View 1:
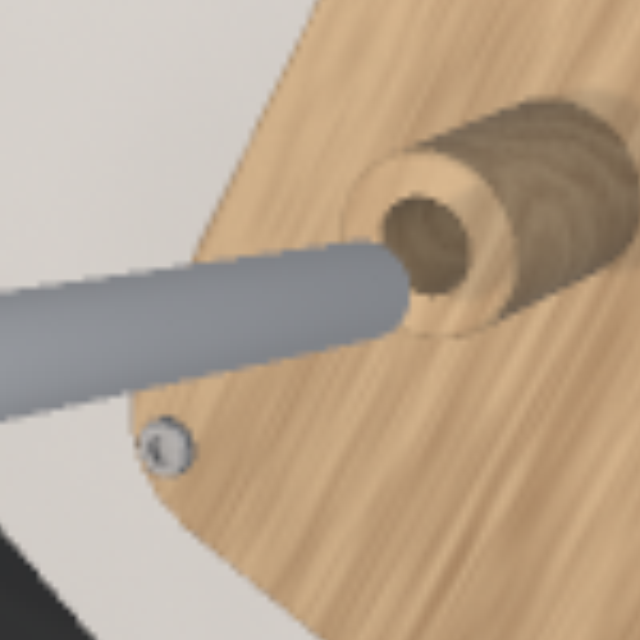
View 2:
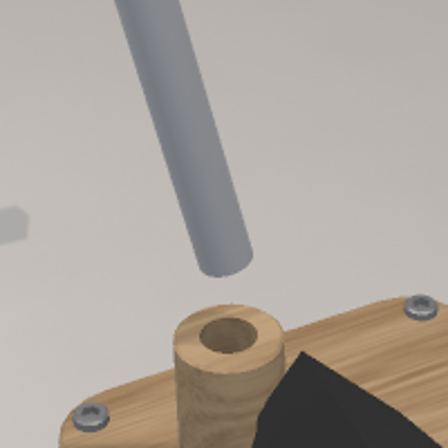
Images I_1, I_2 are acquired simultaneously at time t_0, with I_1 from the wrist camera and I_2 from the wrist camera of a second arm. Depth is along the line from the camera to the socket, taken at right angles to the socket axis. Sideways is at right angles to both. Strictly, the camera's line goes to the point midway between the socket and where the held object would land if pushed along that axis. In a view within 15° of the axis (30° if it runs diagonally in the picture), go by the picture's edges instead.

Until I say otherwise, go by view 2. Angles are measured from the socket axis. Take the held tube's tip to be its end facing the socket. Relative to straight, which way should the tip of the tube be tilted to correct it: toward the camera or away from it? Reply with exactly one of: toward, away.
toward
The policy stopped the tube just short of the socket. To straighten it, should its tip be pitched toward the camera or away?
Its tip should be pitched toward the camera.
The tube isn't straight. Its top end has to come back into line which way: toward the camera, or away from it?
away
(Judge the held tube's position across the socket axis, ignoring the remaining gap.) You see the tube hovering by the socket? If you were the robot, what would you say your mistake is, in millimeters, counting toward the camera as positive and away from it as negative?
-1.0 mm
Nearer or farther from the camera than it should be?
farther
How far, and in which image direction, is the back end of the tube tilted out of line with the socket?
12° to the left
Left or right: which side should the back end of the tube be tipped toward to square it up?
Right
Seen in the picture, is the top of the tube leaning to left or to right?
left
